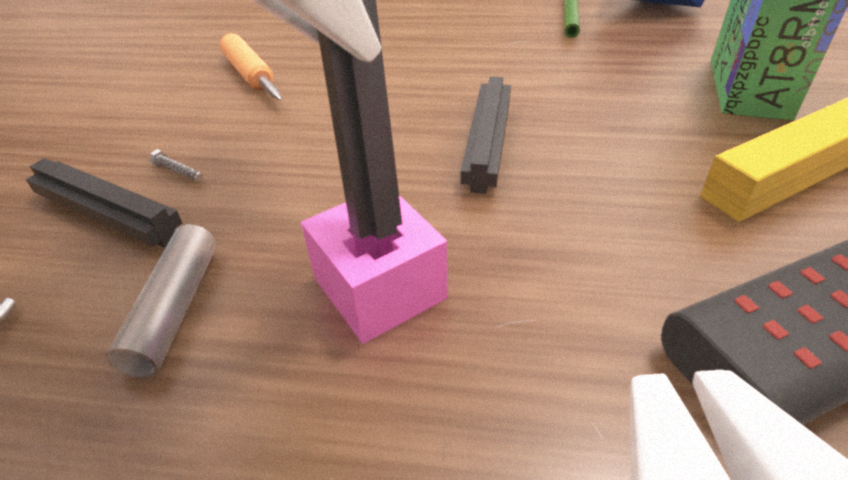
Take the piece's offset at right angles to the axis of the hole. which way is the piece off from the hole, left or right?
right
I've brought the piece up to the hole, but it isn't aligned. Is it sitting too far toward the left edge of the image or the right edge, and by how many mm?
The right edge, 2 mm
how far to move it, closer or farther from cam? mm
closer, 1 mm
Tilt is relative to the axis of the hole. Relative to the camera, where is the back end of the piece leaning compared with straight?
Away from the camera
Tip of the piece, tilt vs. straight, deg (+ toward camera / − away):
16°
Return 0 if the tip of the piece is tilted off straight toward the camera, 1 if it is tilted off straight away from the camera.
0
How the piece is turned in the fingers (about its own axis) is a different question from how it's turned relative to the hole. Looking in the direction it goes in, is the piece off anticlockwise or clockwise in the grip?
anticlockwise
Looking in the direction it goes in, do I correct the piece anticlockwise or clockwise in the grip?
clockwise
